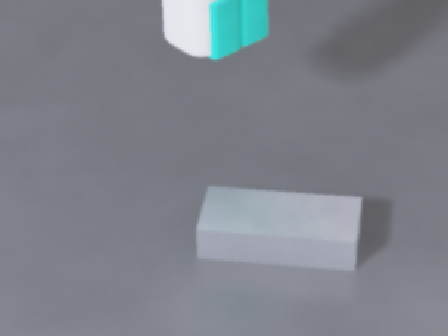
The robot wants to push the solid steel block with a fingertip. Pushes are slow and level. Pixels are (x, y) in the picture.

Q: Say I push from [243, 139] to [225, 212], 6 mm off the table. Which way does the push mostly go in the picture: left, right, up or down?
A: down

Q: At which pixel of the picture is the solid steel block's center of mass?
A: [280, 227]

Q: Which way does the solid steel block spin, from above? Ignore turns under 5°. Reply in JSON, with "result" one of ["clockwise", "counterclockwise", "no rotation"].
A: {"result": "counterclockwise"}
